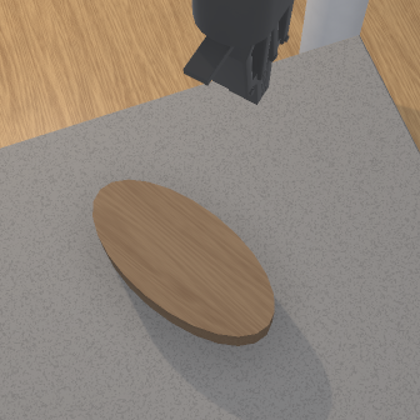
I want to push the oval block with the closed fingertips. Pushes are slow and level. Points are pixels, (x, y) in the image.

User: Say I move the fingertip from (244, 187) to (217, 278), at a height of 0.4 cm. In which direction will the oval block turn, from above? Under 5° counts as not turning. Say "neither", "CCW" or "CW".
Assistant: CW
